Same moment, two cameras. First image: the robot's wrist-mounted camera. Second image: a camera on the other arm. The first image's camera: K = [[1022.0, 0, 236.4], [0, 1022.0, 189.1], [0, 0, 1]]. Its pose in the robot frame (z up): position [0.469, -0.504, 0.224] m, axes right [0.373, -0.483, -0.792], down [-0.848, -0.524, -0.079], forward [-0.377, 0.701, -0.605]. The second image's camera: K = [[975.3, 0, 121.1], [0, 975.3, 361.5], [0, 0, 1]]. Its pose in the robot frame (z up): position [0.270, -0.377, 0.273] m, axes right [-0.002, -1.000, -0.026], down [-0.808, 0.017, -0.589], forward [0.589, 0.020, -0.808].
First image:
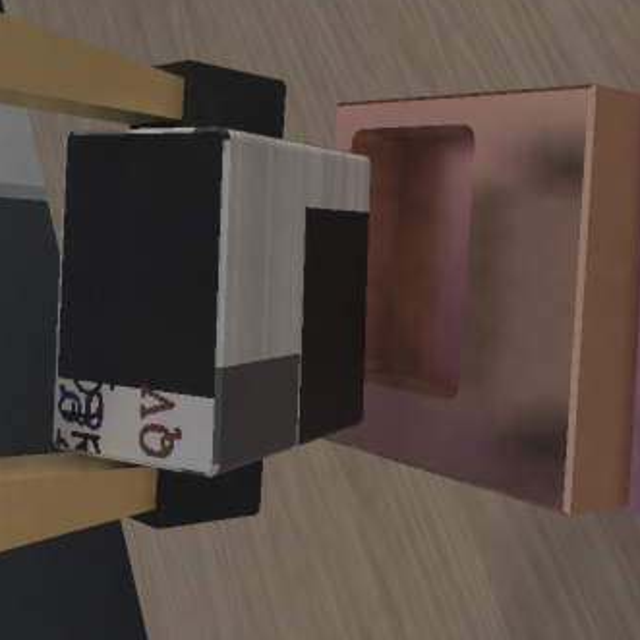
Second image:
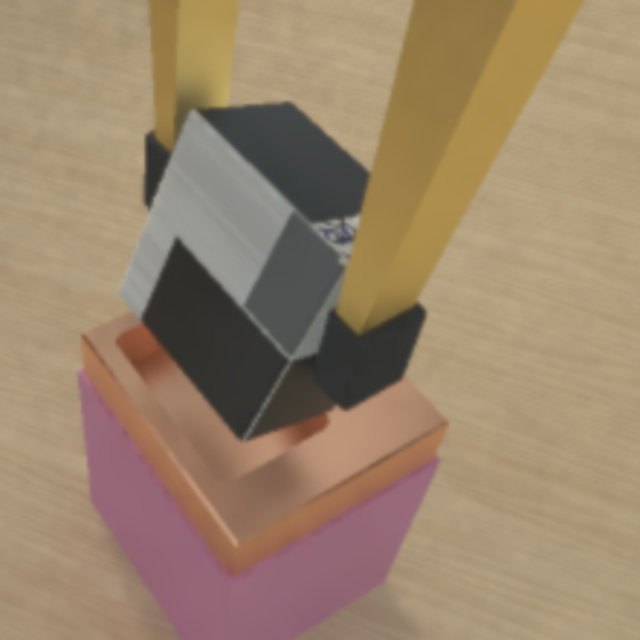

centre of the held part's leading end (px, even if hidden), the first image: [294, 285]
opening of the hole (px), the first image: [401, 256]
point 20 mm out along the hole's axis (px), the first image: [319, 251]
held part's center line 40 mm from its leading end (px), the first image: [158, 293]
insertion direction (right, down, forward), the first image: [0.79, 0.08, 0.61]
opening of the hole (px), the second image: [219, 379]
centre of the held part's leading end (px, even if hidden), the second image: [223, 351]
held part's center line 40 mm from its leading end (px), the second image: [303, 197]
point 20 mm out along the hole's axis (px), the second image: [224, 326]
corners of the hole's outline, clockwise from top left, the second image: [111, 338], [215, 287], [335, 423], [223, 486]
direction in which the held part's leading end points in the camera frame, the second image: [-0.30, 0.69, 0.66]
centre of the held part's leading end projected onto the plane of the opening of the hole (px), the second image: [218, 406]
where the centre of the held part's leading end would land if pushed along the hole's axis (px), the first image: [381, 288]

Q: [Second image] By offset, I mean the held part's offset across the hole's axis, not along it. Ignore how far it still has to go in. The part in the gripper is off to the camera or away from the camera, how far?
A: To the camera, 8 mm.

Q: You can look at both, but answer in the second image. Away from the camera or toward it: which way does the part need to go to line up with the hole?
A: away

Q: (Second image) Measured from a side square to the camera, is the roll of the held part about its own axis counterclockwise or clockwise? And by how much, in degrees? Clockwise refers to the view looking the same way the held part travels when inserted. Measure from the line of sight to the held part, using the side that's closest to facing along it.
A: clockwise, 33°

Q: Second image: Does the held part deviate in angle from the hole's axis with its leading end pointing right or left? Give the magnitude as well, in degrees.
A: left, 17°

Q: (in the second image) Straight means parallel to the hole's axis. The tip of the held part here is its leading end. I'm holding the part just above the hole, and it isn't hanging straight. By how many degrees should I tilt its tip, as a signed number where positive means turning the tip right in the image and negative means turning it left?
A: 17°

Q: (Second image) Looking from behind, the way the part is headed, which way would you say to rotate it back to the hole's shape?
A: Clockwise.

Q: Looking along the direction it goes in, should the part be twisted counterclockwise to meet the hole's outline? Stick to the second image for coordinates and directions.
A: No.

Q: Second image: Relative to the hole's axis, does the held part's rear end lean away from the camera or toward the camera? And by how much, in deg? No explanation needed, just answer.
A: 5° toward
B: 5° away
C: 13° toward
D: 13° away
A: D

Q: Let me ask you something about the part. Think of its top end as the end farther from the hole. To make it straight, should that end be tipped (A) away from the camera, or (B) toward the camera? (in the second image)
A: B

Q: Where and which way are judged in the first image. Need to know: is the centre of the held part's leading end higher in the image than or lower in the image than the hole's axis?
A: lower

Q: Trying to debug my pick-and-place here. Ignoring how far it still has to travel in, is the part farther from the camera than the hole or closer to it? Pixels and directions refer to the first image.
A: Farther

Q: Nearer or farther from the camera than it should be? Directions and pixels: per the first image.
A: farther
